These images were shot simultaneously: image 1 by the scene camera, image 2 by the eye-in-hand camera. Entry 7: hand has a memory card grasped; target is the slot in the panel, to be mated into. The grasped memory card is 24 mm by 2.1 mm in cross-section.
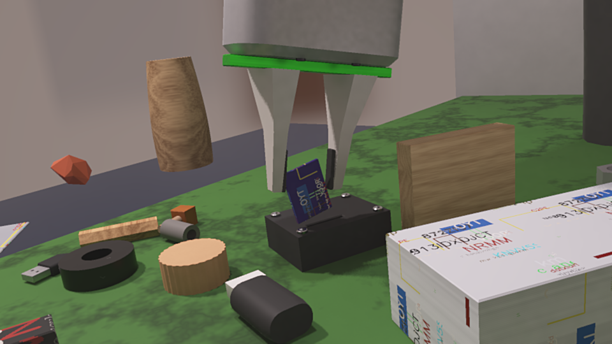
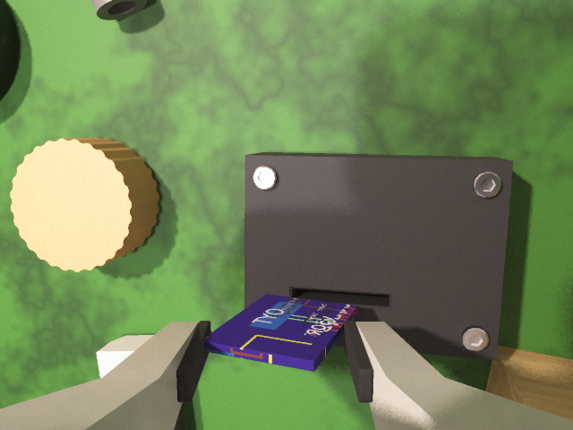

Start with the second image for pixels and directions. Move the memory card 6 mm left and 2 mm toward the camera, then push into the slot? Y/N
No. That move goes the wrong way. Tilt the memory card's rear end 11° right and 4° toward the camera, pivoting on its leading end. Move the memory card 6 mm right and 2 mm toward the camera. Then push it straight in.
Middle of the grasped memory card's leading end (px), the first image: (314, 215)
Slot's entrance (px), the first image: (325, 220)
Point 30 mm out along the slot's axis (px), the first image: (320, 172)
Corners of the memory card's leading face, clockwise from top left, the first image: (297, 223), (330, 206), (332, 206), (298, 224)
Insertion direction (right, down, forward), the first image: [0.11, 0.96, 0.25]
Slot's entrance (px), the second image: (339, 298)
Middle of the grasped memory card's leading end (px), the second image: (310, 303)
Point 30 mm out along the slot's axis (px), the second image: (326, 345)
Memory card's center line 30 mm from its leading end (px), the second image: (258, 351)
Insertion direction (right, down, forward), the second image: [0.19, -0.15, 0.97]
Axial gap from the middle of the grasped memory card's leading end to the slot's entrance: 5 mm
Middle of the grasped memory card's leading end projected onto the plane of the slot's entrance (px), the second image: (313, 296)
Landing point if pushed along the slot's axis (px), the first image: (315, 223)
